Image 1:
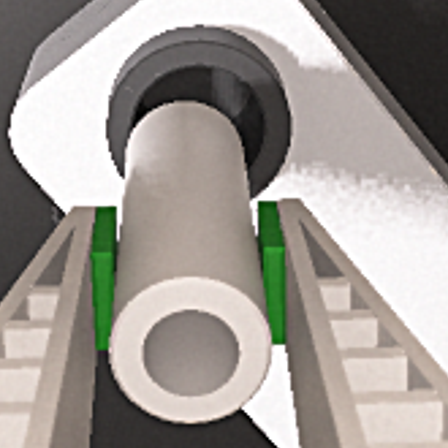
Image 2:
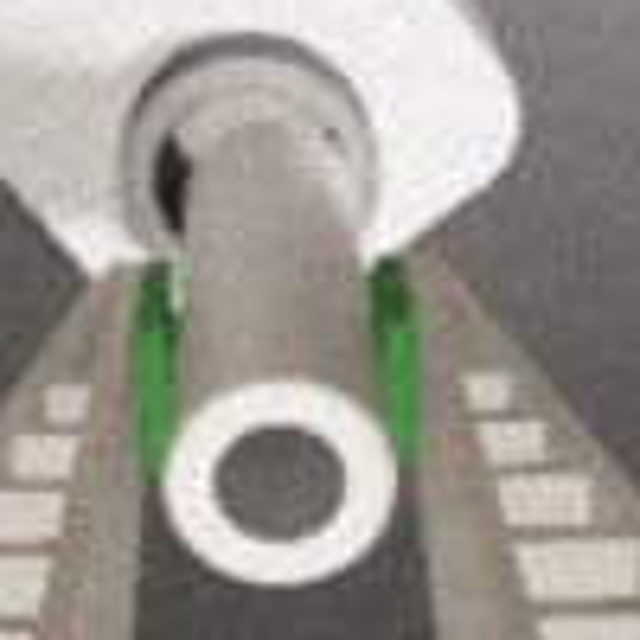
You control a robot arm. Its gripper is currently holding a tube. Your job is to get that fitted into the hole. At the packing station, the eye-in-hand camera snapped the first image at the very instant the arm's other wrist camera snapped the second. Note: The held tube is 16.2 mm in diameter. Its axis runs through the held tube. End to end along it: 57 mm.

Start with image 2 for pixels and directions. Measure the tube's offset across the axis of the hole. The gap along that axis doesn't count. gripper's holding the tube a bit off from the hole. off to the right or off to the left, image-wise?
to the right
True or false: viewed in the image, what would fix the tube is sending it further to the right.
False
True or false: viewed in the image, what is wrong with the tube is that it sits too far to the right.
True
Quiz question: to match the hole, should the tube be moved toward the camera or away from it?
Away from it
